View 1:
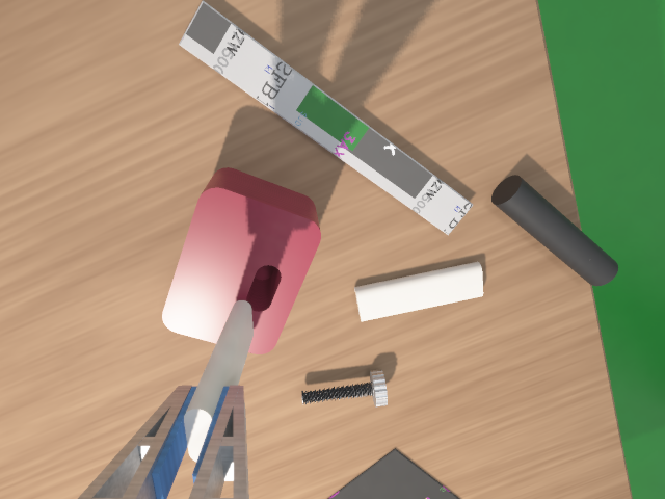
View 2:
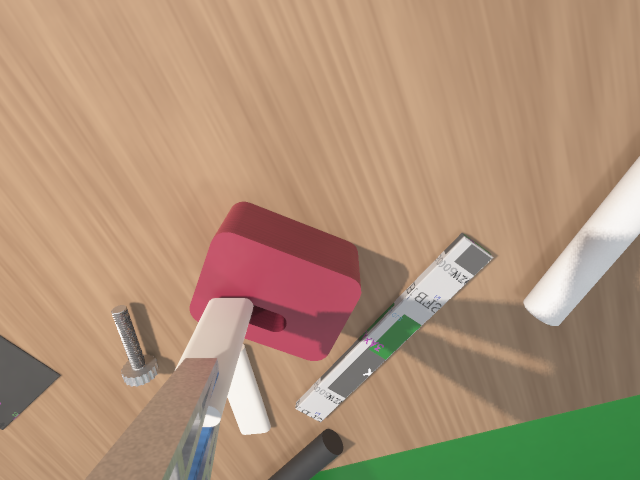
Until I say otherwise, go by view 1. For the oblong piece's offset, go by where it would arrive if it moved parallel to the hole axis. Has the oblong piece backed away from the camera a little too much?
Yes

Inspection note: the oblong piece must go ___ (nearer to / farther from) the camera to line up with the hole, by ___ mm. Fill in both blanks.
Nearer to, 14.2 mm

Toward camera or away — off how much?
14.2 mm away from the camera.

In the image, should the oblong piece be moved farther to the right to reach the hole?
Yes

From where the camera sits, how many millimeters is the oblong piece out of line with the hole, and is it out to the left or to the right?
6.6 mm, to the left

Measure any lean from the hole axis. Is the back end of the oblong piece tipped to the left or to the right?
left

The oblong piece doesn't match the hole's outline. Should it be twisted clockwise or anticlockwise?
clockwise

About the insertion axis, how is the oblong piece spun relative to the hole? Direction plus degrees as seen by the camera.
CCW 23°

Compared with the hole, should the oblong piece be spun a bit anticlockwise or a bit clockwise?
clockwise
